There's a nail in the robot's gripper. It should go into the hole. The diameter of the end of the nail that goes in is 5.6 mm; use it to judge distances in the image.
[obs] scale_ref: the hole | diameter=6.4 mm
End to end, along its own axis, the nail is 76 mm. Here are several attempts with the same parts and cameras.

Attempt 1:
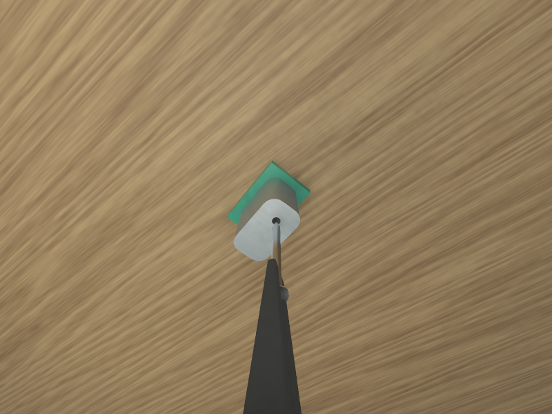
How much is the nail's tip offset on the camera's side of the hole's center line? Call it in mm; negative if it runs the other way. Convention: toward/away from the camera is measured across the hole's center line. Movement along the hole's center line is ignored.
0.0
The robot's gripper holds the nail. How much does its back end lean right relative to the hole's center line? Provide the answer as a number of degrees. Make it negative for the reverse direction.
0

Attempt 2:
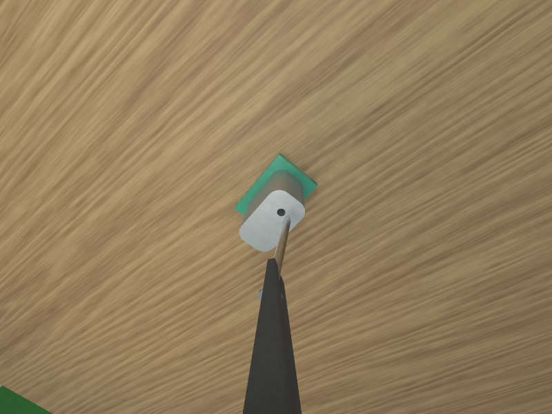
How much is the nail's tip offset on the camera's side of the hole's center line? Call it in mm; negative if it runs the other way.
1.5
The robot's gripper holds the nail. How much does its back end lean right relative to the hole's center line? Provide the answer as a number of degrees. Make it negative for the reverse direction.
-6
